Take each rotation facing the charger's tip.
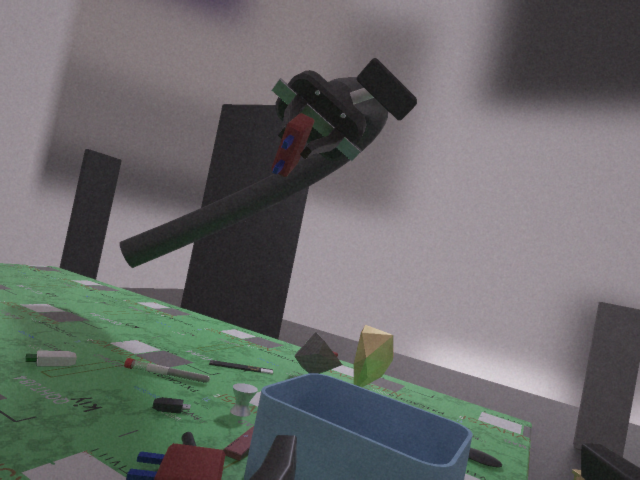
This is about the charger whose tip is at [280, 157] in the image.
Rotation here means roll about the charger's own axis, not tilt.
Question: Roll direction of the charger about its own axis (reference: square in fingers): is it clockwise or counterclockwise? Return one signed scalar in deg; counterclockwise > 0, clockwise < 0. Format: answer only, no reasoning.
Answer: 16.7
